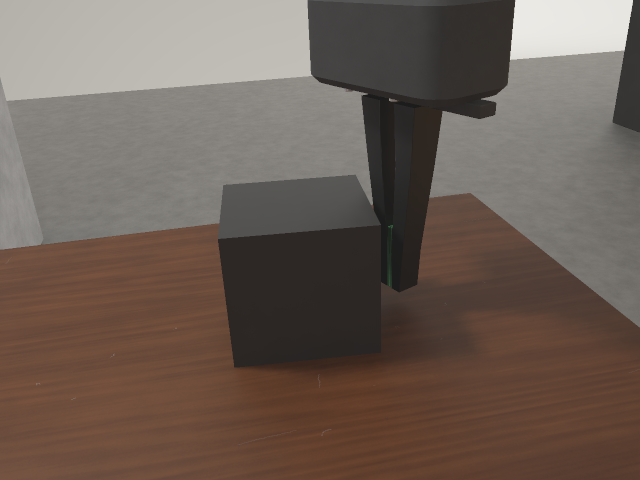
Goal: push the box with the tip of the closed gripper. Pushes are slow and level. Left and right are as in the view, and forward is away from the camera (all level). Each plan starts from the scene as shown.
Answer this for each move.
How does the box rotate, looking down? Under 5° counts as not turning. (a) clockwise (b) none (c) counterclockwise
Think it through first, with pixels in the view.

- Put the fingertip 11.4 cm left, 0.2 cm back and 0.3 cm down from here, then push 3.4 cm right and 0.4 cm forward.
Center of mass: (298, 265)
Path: (204, 296) to (261, 290)
Looking along the push, its line passes 2.5 cm left of the center of mass.
Pushing on the left turns it clockwise.
Answer: a

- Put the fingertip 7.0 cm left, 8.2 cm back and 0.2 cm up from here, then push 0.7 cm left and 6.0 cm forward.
Center of mass: (298, 265)
Path: (267, 373) to (263, 304)
Looking along the push, its line passes 2.1 cm left of the center of mass.
Pushing on the left turns it clockwise.
Answer: a

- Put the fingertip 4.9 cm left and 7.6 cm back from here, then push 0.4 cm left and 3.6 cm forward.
Center of mass: (298, 265)
Path: (312, 367) to (305, 324)
Looking along the push, its line passes 0.1 cm right of the center of mass.
That leaves almost no lever to turn it.
Answer: b

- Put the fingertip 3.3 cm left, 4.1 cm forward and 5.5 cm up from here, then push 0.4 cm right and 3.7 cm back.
Center of mass: (298, 265)
Path: (337, 172) to (346, 193)
Looking along the push, its line passes 3.0 cm left of the center of mass.
Pushing on the left turns it clockwise.
Answer: a

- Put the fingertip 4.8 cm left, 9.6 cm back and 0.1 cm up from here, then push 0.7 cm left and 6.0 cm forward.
Center of mass: (298, 265)
Path: (315, 392) to (303, 317)
The line of the push goes through the center of mass.
That leaves almost no lever to turn it.
Answer: b
